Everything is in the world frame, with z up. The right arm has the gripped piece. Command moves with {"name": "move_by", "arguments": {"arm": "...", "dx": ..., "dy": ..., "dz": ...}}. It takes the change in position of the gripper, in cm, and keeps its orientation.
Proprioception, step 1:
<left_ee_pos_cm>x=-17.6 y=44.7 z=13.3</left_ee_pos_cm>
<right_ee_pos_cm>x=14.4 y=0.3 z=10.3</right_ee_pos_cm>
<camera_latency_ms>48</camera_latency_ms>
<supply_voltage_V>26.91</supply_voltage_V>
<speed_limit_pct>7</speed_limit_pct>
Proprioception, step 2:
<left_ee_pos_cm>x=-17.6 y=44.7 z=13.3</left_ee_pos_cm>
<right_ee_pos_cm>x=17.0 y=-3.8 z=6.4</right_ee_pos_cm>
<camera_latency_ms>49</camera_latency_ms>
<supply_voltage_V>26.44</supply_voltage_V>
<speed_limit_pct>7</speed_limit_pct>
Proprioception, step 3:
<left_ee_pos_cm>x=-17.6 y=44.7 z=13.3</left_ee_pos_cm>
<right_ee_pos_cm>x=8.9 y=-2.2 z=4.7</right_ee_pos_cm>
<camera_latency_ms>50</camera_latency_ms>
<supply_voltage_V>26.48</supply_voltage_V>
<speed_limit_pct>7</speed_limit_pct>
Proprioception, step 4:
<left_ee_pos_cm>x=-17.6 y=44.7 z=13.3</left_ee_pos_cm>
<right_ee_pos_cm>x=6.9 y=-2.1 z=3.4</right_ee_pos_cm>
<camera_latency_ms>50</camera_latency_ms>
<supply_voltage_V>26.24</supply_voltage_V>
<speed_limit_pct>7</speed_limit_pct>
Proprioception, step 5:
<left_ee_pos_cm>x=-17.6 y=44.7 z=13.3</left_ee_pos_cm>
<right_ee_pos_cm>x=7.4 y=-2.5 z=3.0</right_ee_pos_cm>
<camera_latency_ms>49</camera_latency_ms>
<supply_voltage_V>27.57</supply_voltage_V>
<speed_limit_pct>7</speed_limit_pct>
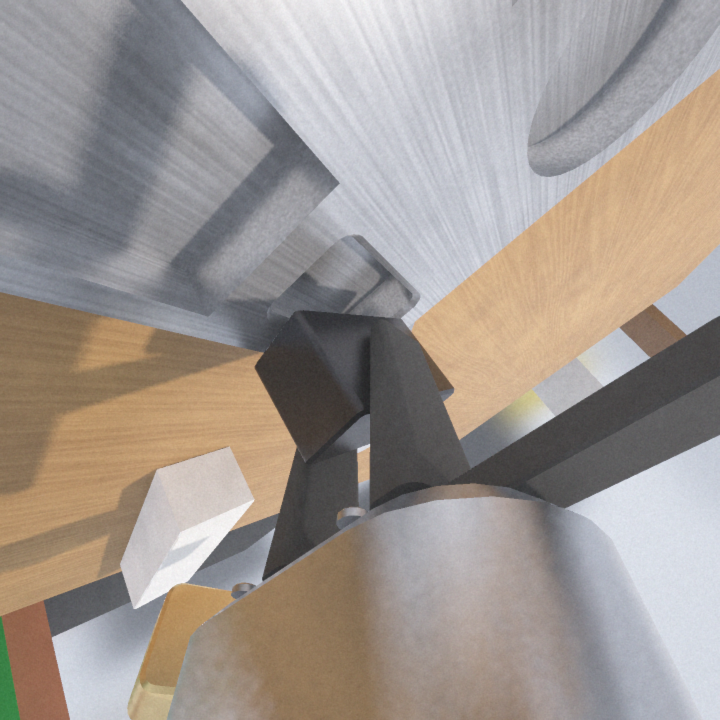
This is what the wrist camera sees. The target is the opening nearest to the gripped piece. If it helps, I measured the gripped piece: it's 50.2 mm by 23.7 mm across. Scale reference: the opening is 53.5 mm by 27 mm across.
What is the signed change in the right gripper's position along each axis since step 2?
x=-9.6 y=1.3 z=-3.4
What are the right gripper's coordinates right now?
x=7.4 y=-2.5 z=3.0
